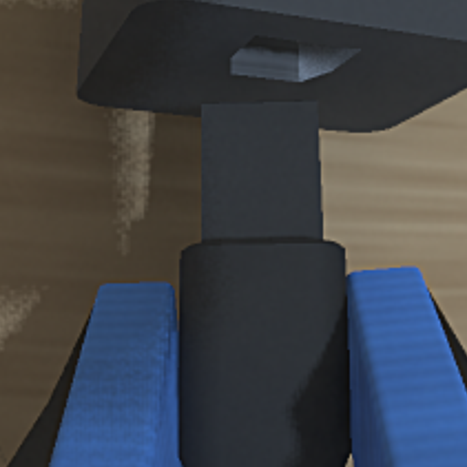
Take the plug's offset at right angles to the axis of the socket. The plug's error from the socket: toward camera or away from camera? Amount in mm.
Away from camera, 1.6 mm.

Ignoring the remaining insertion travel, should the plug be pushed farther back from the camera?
No.

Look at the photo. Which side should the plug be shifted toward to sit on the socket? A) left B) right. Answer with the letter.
B

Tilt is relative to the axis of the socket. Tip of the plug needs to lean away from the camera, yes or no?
No

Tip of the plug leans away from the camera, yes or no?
Yes

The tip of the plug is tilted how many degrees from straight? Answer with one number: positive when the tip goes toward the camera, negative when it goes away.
-3°

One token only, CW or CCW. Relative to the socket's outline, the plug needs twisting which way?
CW

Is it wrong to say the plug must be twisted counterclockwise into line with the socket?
Yes

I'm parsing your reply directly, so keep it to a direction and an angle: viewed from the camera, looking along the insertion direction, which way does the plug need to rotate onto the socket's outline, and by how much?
clockwise 23°
